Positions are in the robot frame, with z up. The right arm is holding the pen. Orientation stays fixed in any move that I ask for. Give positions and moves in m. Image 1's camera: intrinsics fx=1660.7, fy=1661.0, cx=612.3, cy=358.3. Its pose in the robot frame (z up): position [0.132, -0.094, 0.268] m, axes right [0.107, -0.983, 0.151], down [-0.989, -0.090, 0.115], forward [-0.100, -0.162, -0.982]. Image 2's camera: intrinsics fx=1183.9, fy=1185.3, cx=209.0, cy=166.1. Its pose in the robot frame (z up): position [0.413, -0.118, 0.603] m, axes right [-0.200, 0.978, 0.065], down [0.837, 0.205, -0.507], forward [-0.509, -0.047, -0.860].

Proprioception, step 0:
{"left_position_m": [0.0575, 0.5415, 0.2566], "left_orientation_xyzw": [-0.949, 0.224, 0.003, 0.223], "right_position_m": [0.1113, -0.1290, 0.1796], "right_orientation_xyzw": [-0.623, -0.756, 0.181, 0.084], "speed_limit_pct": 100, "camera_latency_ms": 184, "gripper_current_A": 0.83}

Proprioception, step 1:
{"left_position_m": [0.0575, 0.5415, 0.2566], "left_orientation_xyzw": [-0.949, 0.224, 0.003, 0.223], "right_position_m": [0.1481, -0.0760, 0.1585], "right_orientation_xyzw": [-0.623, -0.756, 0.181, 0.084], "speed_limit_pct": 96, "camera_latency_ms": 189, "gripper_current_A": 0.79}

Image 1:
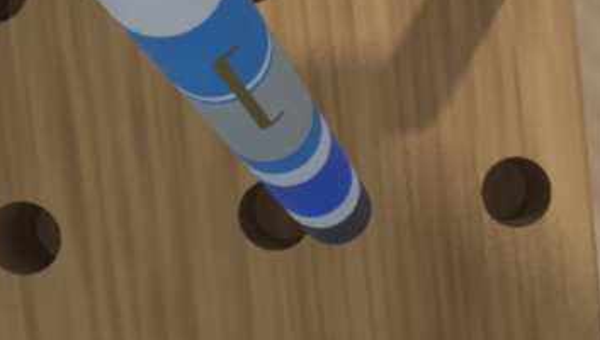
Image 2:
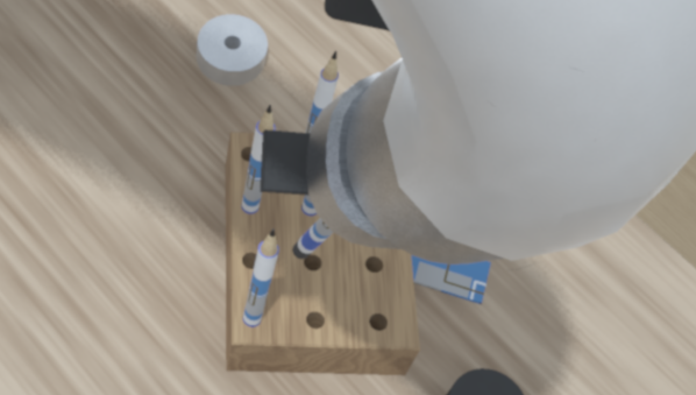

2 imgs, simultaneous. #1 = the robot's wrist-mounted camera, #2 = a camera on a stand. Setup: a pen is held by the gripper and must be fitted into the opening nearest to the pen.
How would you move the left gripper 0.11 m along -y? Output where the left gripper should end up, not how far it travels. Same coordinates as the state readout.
[0.0575, 0.4315, 0.2566]

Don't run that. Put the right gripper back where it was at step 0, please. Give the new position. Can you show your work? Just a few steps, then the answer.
Now at [0.1481, -0.0760, 0.1585]
Move by [-0.0368, -0.0530, 0.0211]
x: 0.1481 - 0.0368 = 0.1113
y: -0.0760 - 0.0530 = -0.1290
z: 0.1585 + 0.0211 = 0.1796
Answer: [0.1113, -0.1290, 0.1796]
